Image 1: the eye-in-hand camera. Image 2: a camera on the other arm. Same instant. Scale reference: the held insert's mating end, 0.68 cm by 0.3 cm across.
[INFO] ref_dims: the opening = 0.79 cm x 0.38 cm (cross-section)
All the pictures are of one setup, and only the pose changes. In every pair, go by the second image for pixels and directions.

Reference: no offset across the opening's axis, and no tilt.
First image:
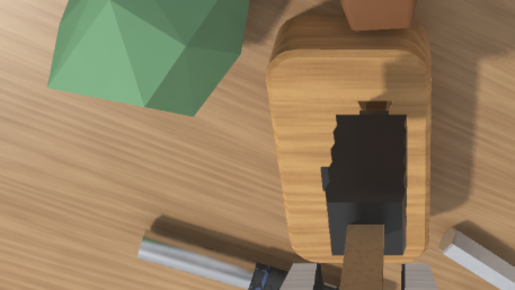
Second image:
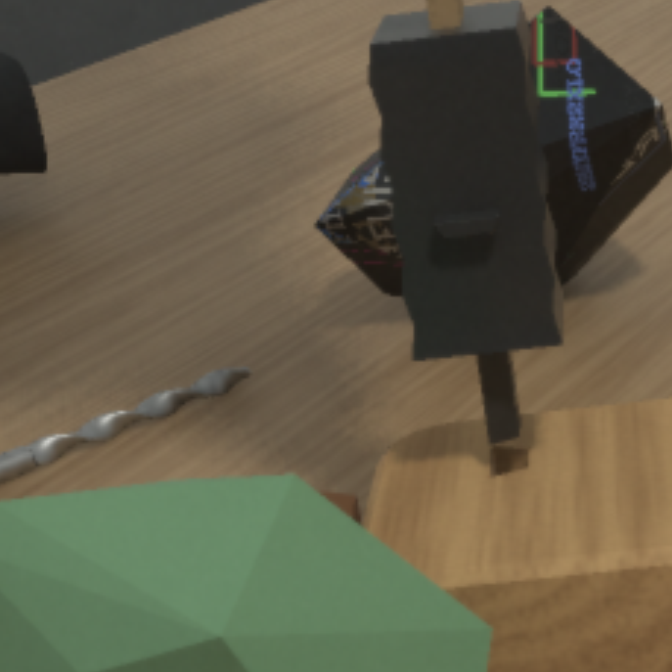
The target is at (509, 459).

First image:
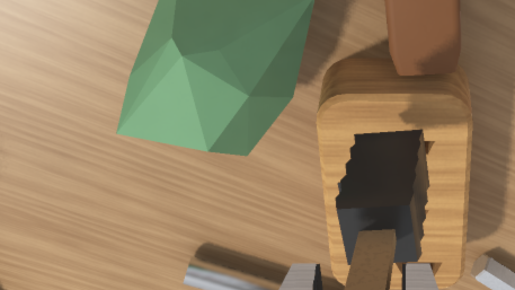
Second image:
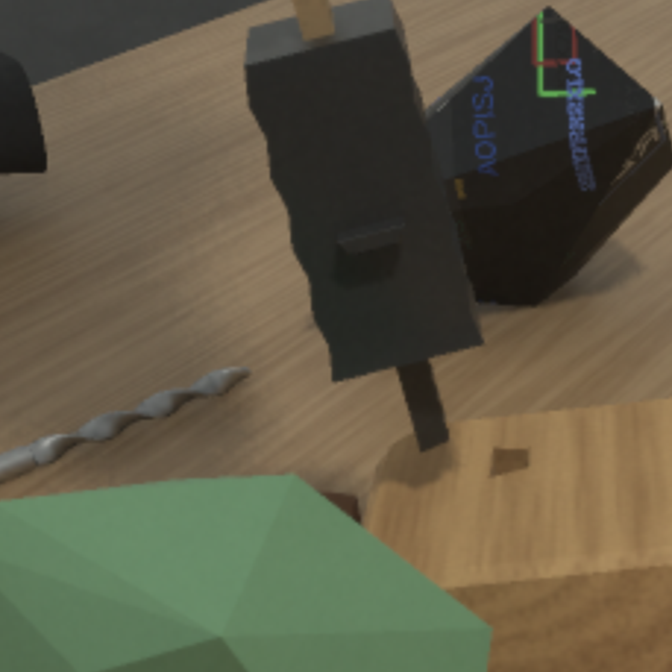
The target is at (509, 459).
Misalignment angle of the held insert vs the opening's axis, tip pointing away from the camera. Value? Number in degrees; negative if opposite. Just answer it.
3
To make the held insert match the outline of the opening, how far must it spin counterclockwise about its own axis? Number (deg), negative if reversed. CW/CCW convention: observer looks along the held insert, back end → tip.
-7
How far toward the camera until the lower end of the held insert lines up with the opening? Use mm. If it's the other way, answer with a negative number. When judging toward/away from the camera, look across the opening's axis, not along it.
-4.4
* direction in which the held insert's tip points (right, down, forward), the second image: [0.21, 0.88, 0.41]
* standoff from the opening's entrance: 5.5 mm

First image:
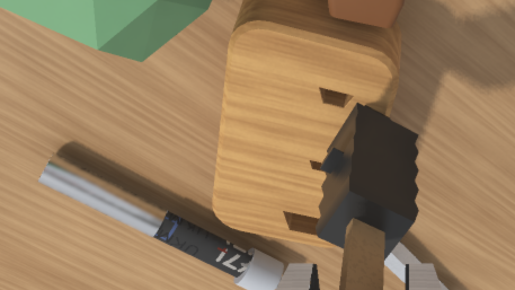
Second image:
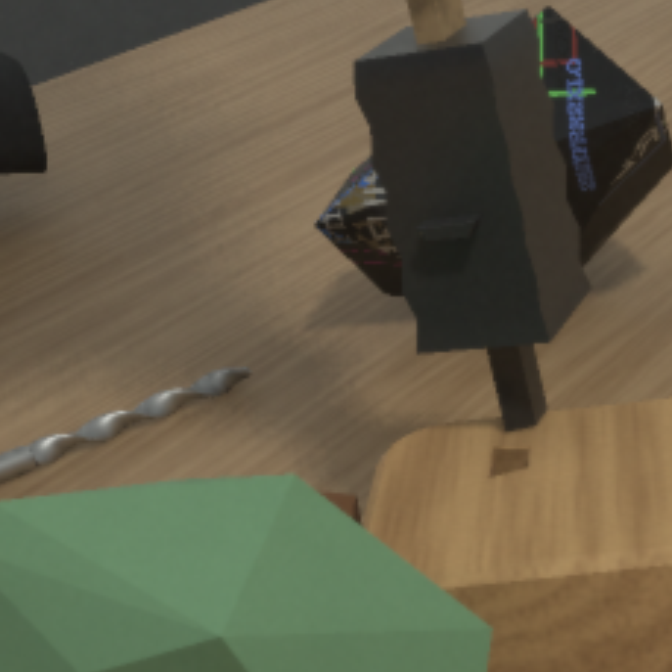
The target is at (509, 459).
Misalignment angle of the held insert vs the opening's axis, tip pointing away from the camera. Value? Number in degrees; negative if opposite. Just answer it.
0
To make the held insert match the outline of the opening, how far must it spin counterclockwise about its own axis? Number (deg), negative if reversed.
16
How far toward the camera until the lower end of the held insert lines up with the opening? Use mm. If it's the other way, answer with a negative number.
9.4
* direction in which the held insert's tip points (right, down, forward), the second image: [0.19, 0.92, 0.35]
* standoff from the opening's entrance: 0.3 mm

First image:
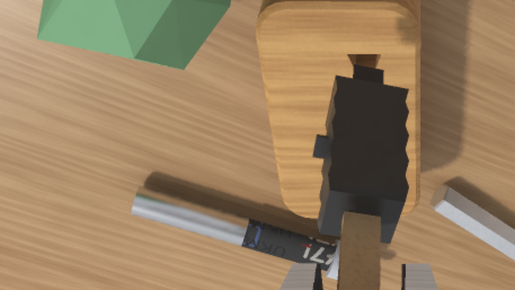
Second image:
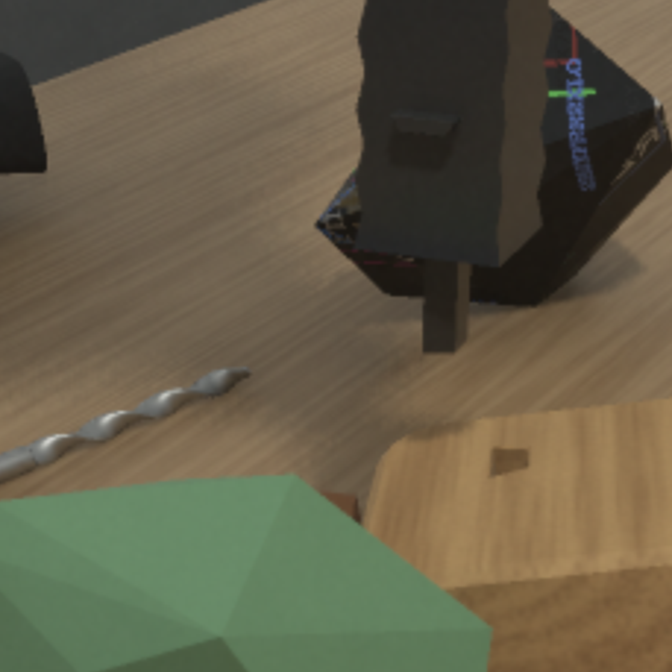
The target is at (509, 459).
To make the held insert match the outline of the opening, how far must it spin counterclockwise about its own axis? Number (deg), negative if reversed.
14
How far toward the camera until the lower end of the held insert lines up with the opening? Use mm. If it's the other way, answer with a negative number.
1.9
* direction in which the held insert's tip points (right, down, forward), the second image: [-0.06, 0.94, 0.35]
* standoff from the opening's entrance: 12.4 mm
